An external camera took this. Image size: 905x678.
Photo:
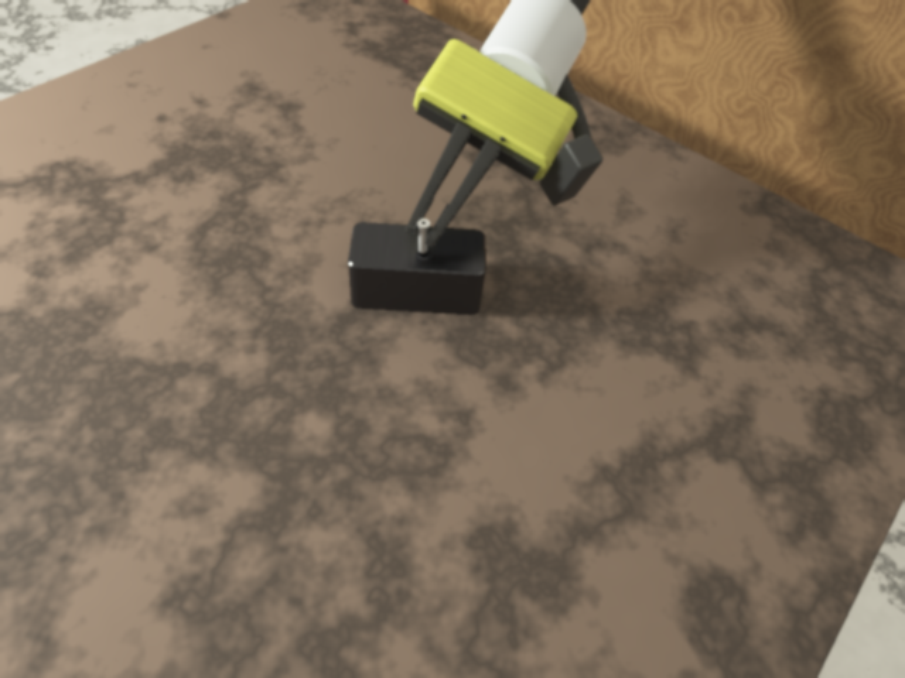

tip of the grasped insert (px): (422, 249)
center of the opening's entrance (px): (423, 254)
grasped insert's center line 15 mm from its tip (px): (423, 235)
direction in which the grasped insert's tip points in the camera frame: [-0.07, 0.61, 0.79]
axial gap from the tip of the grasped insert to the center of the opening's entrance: 2 mm
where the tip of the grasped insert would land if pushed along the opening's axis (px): (422, 251)
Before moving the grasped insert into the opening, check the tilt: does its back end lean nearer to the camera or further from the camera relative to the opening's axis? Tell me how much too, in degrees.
0°
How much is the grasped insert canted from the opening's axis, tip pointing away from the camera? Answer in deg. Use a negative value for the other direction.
0
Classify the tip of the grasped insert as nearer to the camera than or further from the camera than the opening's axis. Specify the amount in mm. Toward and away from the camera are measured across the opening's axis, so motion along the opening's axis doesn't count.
2 mm further
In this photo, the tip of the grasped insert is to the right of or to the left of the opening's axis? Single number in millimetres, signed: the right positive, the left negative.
-1
